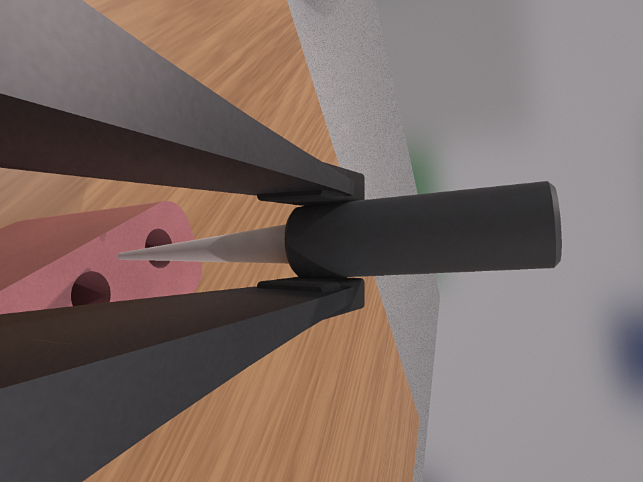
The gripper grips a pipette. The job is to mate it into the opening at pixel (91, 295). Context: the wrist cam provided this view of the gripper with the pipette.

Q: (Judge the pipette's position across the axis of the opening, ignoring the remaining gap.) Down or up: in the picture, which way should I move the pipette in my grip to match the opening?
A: down

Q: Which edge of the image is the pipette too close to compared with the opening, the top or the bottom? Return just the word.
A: top

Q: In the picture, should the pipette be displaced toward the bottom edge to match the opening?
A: Yes

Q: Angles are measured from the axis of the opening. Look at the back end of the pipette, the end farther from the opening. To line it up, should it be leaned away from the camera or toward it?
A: Toward it

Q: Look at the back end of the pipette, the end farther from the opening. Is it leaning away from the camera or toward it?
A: Away

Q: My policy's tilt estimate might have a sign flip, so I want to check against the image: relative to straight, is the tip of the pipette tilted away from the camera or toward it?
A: The tip is tilted toward the camera.

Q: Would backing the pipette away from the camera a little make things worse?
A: Yes
